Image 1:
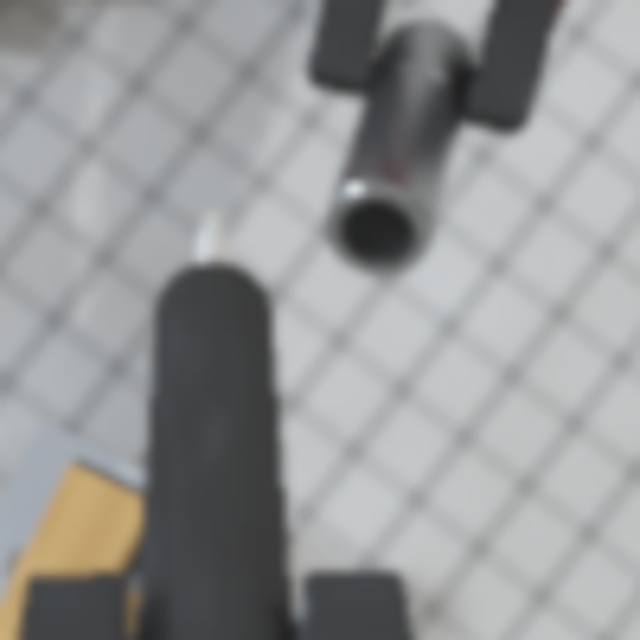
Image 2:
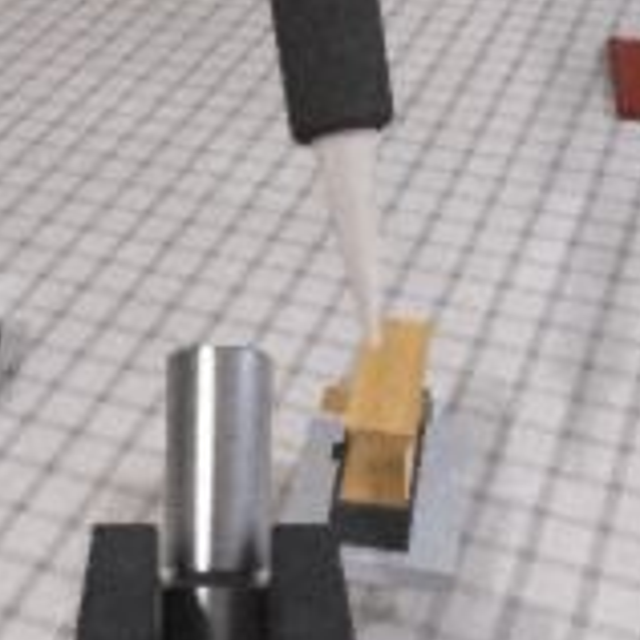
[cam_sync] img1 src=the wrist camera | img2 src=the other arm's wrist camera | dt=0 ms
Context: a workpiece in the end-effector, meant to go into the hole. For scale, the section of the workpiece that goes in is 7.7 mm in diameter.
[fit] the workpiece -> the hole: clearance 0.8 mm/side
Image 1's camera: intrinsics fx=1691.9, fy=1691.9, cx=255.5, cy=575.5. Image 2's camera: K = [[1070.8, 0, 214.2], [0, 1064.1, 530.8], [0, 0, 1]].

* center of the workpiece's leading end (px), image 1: [213, 215]
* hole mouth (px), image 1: [377, 233]
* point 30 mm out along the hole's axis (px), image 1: [332, 395]
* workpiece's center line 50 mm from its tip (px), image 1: [214, 431]
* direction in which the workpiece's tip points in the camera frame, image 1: [-0.02, -0.57, 0.82]
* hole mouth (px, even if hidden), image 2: [220, 355]
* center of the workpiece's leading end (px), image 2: [373, 346]
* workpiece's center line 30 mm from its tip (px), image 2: [337, 92]
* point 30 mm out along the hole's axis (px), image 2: [224, 110]
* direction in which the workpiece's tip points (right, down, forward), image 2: [0.17, 0.96, 0.20]
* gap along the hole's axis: 1.9 mm
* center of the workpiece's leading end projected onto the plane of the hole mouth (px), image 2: [373, 361]
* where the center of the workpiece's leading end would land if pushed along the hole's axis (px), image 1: [217, 207]
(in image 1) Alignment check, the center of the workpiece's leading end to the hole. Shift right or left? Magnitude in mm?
right, 18.6 mm
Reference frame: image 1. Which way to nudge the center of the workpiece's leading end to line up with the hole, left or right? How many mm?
right, 18.6 mm
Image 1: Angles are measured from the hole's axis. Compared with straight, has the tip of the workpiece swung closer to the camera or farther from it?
farther
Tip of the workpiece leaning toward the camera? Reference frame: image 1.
No
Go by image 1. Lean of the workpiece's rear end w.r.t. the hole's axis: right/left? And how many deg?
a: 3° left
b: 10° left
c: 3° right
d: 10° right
d
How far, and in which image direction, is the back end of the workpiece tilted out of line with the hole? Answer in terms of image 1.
10° to the right
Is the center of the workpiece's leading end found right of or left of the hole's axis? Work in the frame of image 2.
right
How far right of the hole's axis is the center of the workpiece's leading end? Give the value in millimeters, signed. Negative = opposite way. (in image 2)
18.7
